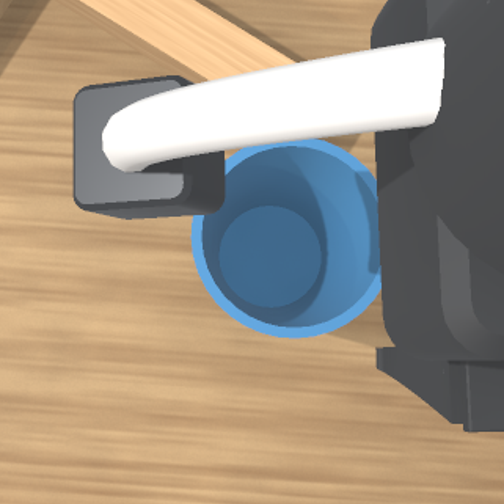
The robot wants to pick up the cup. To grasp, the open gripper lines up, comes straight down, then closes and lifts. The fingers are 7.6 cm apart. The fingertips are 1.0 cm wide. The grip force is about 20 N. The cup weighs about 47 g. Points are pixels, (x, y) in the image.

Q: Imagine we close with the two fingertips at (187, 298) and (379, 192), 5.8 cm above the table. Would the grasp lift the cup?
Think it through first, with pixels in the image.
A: Way in: clear.
The fingers overlap it by 1.8 cm from their tips.
Width at the pads: 6.5 cm
Once gripped, the pads press on it head-on.
Weight: about 47 g
Center of mass: (279, 248), 0.3 cm horizontally from the middle of where it's gripped
The pads can hold that.
Answer: Yes.
